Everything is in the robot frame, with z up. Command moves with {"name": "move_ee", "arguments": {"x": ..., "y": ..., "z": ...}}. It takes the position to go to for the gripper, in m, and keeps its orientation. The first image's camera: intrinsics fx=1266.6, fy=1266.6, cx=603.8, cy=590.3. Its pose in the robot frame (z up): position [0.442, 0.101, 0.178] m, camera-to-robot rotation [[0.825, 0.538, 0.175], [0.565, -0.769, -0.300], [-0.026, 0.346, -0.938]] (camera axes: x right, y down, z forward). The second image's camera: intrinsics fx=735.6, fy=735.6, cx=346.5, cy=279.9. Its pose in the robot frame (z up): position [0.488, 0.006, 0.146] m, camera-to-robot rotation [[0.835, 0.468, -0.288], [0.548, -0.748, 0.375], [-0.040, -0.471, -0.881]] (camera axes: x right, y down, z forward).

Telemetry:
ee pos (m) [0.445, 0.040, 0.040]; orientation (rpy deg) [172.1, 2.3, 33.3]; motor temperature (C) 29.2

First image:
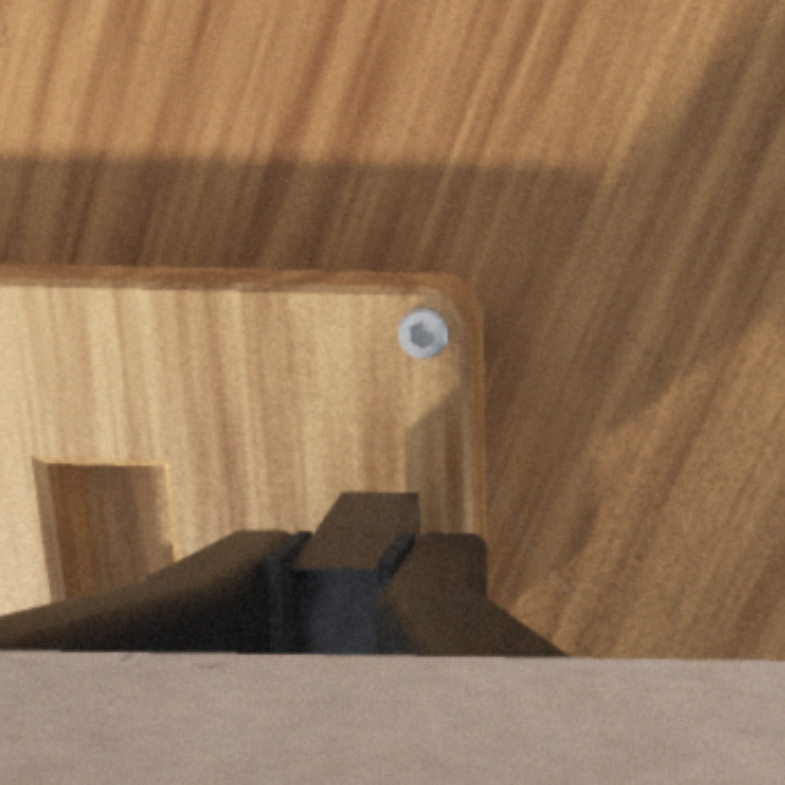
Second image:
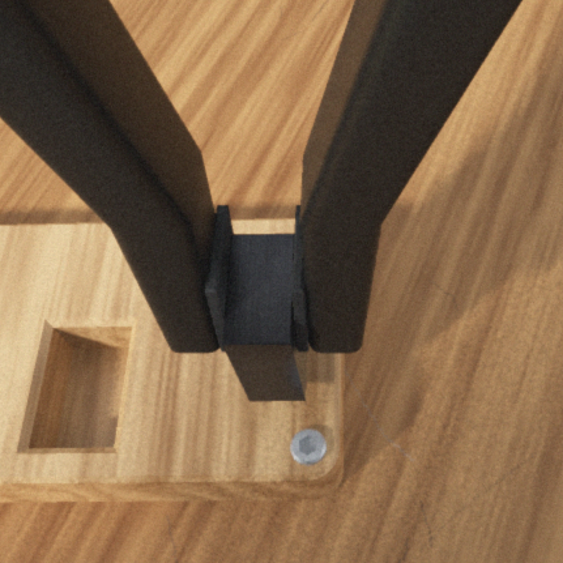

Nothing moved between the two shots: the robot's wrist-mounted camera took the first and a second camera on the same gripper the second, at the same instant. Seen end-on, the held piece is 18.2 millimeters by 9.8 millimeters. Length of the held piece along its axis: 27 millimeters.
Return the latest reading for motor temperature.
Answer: 29.2 C
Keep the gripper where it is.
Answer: {"name": "move_ee", "arguments": {"x": 0.445, "y": 0.040, "z": 0.040}}
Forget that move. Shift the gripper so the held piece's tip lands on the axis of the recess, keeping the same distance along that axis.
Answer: {"name": "move_ee", "arguments": {"x": 0.414, "y": 0.017, "z": 0.040}}
